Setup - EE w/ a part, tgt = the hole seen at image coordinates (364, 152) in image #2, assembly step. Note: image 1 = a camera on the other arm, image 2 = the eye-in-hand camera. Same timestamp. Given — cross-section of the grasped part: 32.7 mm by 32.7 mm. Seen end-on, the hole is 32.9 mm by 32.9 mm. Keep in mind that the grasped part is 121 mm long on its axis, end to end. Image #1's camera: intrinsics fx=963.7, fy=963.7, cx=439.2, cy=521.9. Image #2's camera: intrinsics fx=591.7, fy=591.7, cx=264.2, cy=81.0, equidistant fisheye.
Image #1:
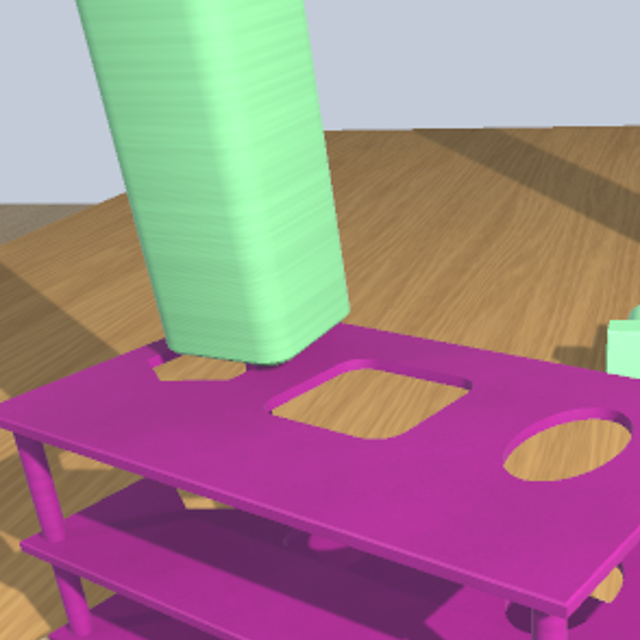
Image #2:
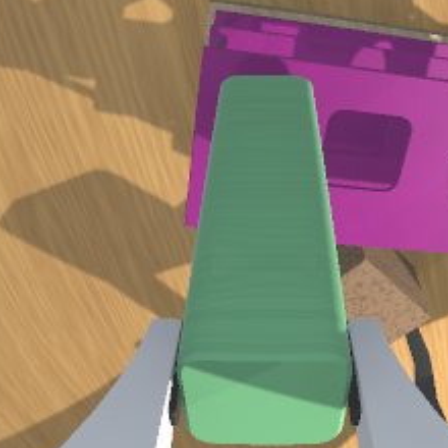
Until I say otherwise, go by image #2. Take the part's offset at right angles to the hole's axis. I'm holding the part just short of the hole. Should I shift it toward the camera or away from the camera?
I should shift it away from the camera.
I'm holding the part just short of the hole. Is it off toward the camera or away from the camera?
It's off toward the camera.
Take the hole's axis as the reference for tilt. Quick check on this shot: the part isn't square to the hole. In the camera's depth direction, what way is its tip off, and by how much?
Toward the camera, 5°
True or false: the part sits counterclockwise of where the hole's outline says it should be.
True.
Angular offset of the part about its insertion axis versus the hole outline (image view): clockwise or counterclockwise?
counterclockwise
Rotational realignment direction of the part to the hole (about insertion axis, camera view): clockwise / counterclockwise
clockwise
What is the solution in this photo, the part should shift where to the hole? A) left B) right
B
